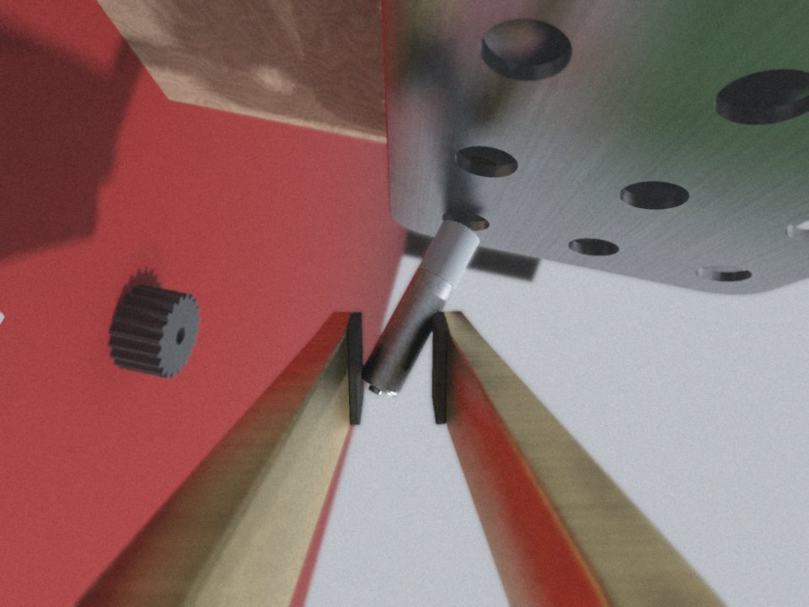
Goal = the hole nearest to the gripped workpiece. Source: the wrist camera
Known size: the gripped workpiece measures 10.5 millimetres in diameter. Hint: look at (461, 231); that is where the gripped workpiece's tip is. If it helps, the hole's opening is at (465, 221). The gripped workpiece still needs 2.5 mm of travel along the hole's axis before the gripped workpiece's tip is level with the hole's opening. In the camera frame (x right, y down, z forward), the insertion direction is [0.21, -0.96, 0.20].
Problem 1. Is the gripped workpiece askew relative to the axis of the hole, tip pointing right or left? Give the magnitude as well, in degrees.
right, 16°
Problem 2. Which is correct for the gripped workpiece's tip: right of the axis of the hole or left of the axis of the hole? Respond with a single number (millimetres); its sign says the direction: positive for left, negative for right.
+0.5
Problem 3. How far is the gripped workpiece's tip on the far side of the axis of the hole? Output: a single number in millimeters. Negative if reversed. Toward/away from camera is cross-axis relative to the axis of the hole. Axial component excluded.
+0.8
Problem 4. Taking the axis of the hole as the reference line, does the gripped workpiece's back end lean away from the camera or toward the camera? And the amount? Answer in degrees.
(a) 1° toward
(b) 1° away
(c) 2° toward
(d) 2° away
c
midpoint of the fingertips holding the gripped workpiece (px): (397, 354)
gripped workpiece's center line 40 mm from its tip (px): (384, 373)
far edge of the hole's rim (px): (463, 229)
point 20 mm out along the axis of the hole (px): (450, 298)
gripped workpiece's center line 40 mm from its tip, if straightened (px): (429, 389)
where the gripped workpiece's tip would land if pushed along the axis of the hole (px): (463, 222)
